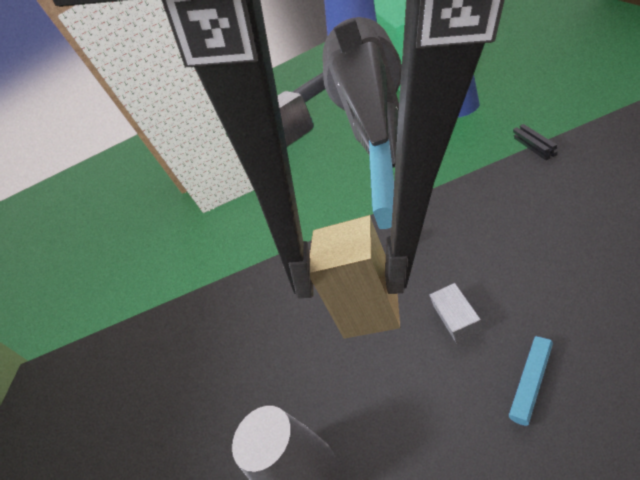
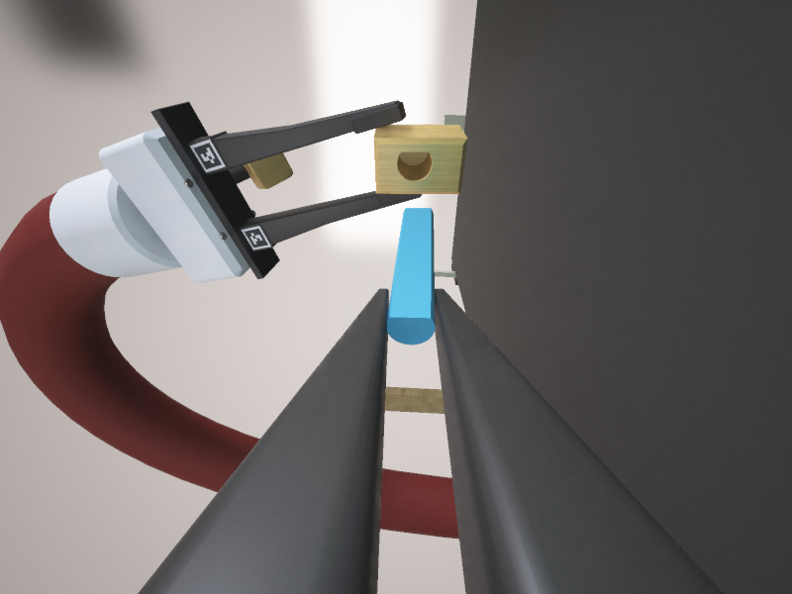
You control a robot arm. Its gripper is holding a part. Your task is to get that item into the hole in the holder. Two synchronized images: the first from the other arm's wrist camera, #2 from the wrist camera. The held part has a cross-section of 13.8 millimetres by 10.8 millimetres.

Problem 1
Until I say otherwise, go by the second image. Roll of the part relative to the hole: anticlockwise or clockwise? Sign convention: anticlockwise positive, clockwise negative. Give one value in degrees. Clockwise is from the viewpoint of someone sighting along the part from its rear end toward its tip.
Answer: 2

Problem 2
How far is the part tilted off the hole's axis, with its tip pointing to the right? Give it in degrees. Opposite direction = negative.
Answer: 4

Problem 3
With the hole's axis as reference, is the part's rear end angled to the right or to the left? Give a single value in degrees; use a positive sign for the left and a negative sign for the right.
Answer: 4

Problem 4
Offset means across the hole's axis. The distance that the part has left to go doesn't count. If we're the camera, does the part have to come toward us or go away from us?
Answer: toward us

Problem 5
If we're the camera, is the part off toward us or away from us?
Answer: away from us
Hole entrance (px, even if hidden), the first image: x=350, y=252
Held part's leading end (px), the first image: x=383, y=218
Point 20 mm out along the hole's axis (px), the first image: x=351, y=226
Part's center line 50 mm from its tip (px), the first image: x=379, y=161
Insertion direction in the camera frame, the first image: [-0.08, 0.63, -0.77]
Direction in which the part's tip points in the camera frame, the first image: [-0.05, 0.68, -0.73]
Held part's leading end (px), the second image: x=418, y=216
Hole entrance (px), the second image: x=414, y=163
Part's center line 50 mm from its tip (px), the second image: x=413, y=283
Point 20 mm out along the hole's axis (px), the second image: x=416, y=179
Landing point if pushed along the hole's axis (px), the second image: x=416, y=197
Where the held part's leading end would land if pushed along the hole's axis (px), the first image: x=385, y=246
